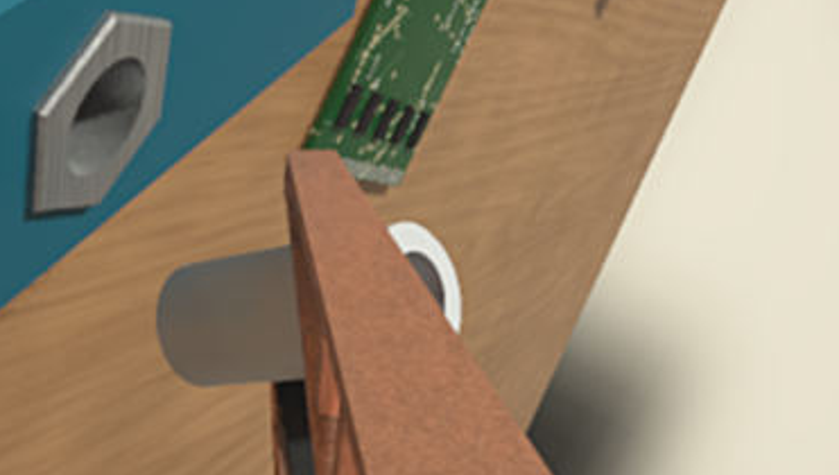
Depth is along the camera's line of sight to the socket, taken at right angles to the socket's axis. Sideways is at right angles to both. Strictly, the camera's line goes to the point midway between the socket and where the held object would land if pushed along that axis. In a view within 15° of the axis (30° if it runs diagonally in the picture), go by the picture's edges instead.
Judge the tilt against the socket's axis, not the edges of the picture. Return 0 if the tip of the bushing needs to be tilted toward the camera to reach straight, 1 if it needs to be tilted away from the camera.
0

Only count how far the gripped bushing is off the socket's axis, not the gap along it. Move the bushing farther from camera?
No

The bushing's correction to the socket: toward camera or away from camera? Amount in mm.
Toward camera, 11.9 mm.

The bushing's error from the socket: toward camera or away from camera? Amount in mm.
Away from camera, 11.9 mm.

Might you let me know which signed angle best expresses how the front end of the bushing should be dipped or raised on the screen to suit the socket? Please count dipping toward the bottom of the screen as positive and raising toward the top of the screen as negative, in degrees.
-27.8°

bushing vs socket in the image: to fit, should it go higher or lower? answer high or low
high

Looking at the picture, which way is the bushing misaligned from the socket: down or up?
Down

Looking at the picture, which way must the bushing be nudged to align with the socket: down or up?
Up
